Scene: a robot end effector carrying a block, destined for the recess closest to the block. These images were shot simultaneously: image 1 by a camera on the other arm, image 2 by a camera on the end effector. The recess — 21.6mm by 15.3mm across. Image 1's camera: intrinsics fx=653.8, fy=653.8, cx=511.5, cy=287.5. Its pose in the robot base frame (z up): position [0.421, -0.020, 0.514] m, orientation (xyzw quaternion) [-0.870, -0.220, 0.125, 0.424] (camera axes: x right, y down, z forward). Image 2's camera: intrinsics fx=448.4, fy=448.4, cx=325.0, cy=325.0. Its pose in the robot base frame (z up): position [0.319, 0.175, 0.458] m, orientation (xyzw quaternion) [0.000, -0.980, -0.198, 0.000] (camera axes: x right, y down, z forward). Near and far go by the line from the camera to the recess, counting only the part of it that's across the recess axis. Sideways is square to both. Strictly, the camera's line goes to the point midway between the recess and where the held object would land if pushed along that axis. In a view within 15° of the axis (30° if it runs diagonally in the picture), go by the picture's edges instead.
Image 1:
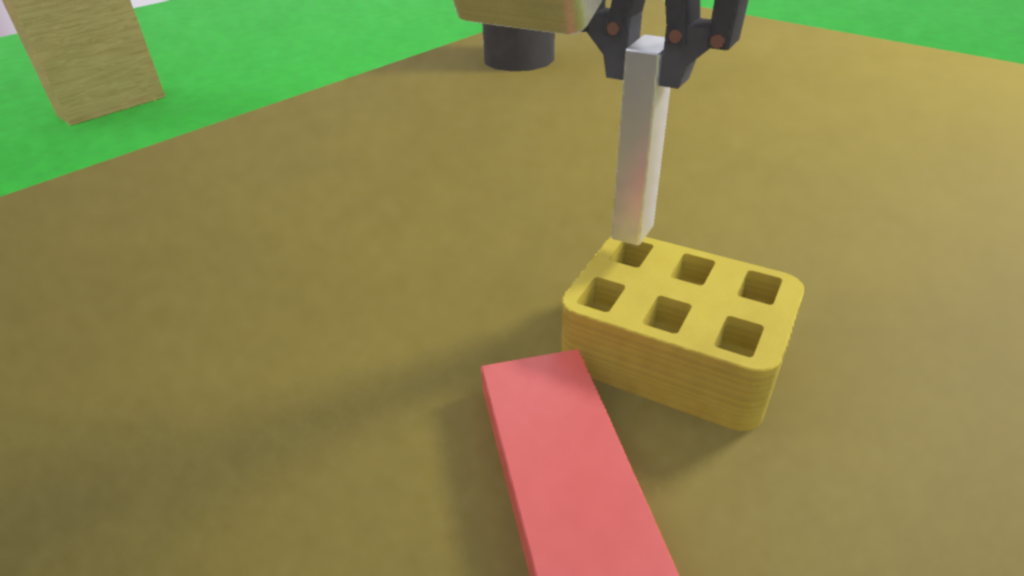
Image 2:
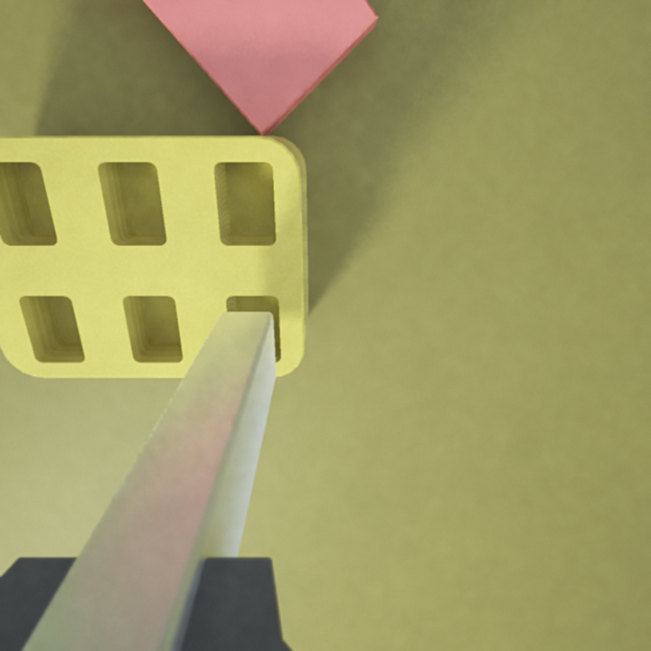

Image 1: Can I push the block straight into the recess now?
Yes. It's lined up and straight, so slide it straight in.

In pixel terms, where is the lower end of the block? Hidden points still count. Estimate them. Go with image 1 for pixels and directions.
(632, 232)

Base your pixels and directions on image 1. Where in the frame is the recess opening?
(631, 252)

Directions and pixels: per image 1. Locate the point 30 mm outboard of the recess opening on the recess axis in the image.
(636, 196)

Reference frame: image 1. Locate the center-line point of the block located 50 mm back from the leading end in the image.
(642, 130)

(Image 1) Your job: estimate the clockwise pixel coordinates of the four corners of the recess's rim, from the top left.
(624, 237), (654, 245), (638, 268), (607, 259)

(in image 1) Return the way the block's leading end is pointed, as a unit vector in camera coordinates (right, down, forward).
[0.03, 0.79, 0.61]

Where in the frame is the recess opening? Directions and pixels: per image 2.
(254, 330)

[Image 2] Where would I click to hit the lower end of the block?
(249, 345)

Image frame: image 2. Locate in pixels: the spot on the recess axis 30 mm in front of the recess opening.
(235, 381)

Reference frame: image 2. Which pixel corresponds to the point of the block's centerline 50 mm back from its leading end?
(202, 473)

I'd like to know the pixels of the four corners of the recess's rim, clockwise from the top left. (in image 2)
(225, 295), (278, 295), (281, 362), (231, 362)

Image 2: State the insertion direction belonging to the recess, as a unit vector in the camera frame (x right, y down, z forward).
[0.00, -0.39, 0.92]

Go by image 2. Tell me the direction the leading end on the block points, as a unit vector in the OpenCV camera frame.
[0.00, -0.39, 0.92]

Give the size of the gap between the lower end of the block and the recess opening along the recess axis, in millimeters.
11.4 mm

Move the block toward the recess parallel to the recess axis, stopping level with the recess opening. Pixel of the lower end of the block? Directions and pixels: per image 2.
(255, 328)

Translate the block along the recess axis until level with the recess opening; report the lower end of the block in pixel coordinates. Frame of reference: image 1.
(630, 252)
